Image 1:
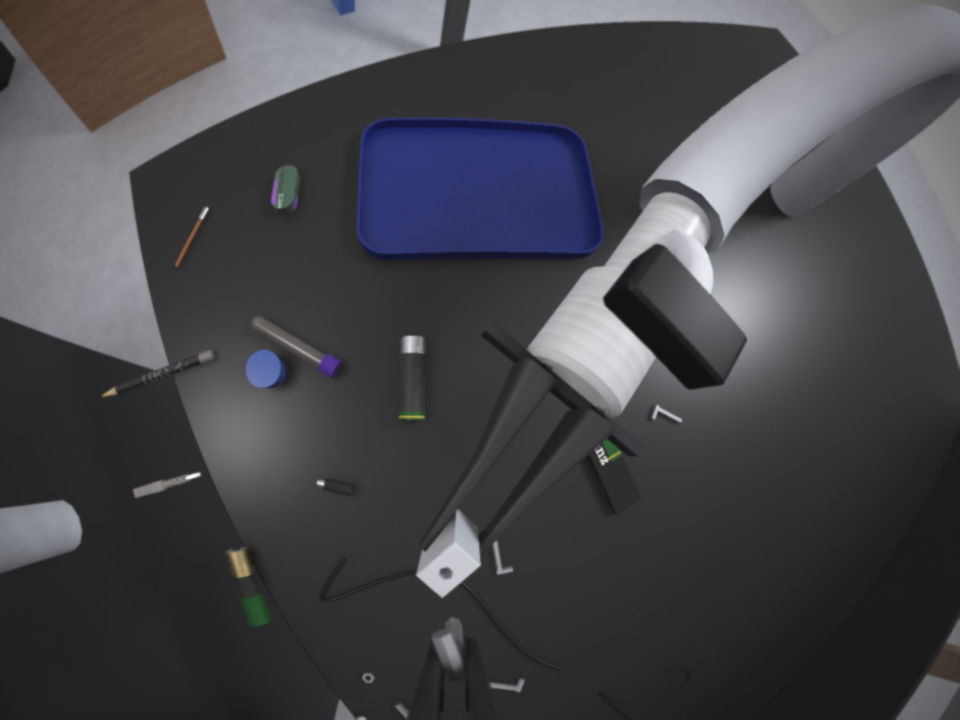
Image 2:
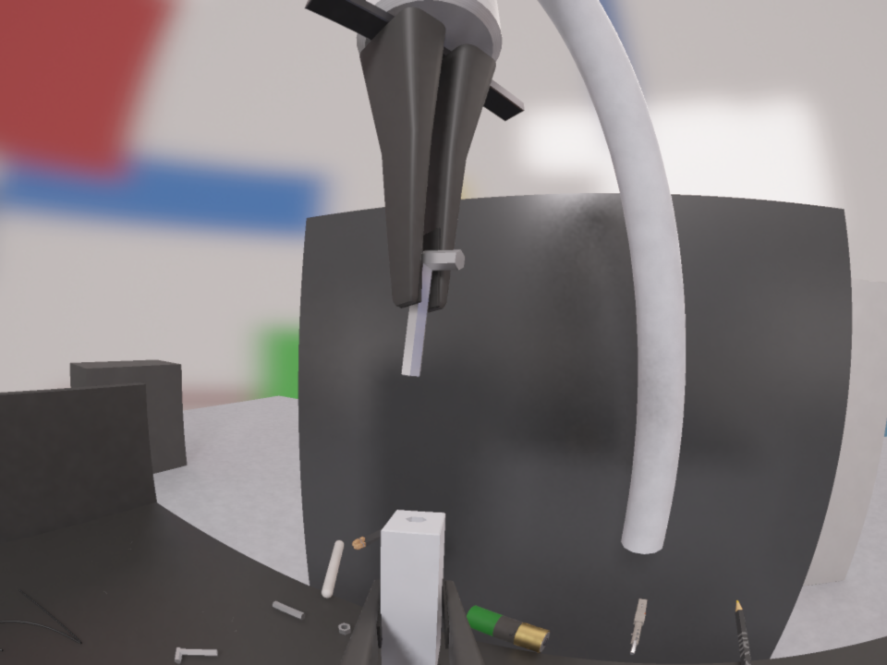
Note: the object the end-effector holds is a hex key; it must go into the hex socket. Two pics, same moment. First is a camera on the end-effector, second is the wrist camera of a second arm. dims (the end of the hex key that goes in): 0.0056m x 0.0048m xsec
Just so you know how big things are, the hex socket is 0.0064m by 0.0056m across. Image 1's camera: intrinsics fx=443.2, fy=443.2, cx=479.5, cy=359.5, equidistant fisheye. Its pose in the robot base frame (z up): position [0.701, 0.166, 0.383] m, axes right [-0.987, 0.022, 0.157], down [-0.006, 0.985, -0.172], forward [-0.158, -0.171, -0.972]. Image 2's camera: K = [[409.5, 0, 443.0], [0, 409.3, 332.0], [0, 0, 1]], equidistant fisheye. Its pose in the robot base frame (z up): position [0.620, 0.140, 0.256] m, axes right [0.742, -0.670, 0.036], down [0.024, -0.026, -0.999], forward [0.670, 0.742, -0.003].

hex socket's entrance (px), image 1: (445, 573)
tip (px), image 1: (453, 624)
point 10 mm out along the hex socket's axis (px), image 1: (444, 584)
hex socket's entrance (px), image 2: (416, 519)
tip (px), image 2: (410, 376)
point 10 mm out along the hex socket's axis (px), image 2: (417, 486)
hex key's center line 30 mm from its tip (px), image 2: (423, 269)
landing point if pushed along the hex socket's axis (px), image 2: (405, 521)
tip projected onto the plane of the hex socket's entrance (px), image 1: (455, 572)
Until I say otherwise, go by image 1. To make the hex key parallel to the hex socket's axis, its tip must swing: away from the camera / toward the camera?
toward
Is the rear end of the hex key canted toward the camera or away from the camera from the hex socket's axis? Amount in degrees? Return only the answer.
toward, 10 deg
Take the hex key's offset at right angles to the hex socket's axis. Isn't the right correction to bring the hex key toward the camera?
No
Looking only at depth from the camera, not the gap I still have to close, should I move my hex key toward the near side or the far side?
Toward the far side.
